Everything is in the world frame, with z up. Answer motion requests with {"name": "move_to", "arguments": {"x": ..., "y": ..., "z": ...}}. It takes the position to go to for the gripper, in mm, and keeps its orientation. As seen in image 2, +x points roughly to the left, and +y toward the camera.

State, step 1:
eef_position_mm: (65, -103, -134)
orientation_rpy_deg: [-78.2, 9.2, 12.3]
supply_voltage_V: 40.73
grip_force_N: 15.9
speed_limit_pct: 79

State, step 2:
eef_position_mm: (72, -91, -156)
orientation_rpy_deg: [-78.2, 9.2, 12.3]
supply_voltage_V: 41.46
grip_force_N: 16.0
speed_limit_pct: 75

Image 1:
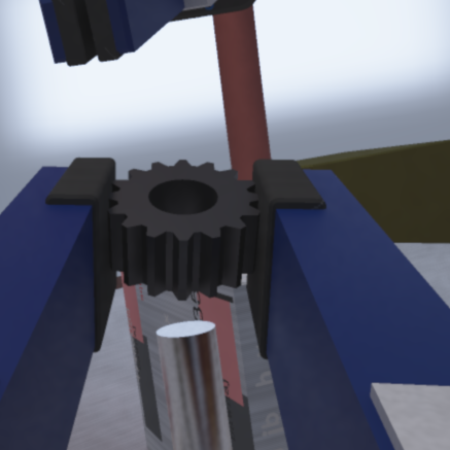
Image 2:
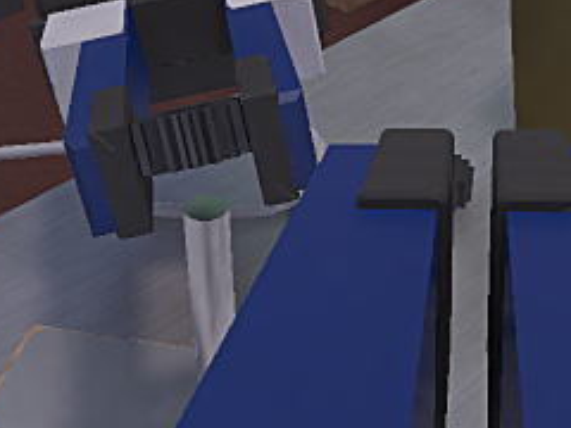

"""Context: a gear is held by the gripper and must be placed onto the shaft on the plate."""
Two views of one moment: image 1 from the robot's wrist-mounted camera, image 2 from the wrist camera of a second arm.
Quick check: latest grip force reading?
16.0 N
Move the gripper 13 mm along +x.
{"name": "move_to", "arguments": {"x": 85, "y": -91, "z": -156}}
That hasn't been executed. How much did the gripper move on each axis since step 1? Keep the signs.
(7, 12, -22)
